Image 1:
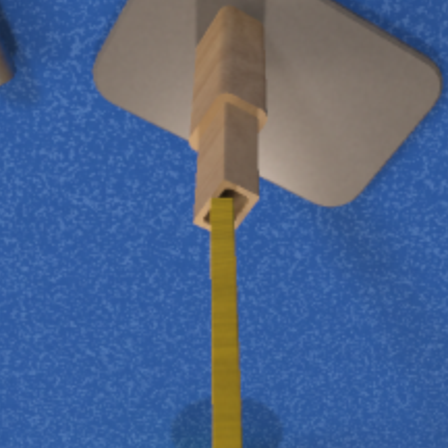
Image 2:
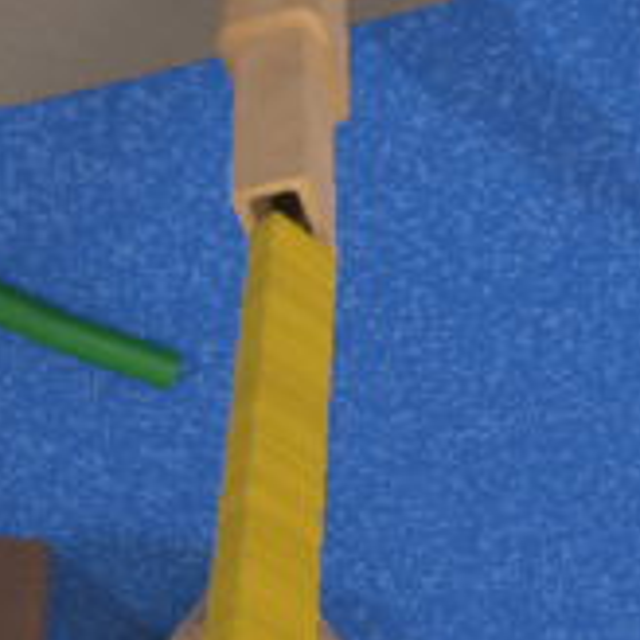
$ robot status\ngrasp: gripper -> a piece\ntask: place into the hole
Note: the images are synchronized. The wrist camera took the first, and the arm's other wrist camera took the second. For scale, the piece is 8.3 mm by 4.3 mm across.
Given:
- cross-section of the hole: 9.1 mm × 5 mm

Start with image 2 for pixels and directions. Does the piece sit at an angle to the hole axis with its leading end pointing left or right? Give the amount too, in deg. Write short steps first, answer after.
Leading end at [292, 245]
30 mm back along its center line: [274, 463]
If it were straight, that would be at [293, 465]
The difference has a component of 18.8 px left
At about 11.54 px/mm, that's 18.8 / 11.54 = 1.6 mm
Its tail end leans asin(1.6 / 30) = 3° that way, so its leading end points right
=> 3° right
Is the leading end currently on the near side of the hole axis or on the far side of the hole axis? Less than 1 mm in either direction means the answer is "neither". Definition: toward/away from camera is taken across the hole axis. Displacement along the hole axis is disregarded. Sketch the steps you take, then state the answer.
Image 2: leading end at [292, 245], hole at [284, 229]
Image 1: leading end at [222, 215], hole at [226, 209]
Let g be the gap along the axis, d the offset away from image 2's camera, and s the offset to the right in image 2
s ≈ 0.9 mm
In image 2 it looks 1.6 mm out along the axis: 0.63 g + 0.78 d = 1.6
In image 1 it looks 1.0 mm out along the axis: 0.61 g - 0.56 d - 0.56 s = 1.0
Solving: g = 2.5 mm, d = 0.0 mm
=> neither
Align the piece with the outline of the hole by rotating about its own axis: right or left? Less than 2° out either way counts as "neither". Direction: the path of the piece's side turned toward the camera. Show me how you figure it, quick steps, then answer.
Across its leading end, its midline runs from [261, 222] to [323, 268]
Matched to the hole, that would run from [281, 213] to [304, 276]
So it's rolled about 32° left
=> Right
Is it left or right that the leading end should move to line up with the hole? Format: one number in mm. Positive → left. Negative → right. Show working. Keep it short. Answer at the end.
Leading end at [292, 245], hole at [284, 229]
Gap along the axis ≈ 2.4 mm
Pushed straight in, it lands at [292, 230]
Its miss has a component of 8.5 px right
Scale that way ≈ 9.97 px/mm
Offset = 8.5 / 9.97 = 0.9 mm
=> 0.9
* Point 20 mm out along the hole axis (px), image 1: [224, 281]
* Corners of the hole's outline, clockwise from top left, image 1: [226, 187], [249, 199], [225, 231], [202, 220]
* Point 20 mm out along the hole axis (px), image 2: [284, 366]
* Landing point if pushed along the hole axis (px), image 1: [223, 207]
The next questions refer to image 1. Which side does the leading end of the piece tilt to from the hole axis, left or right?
Left
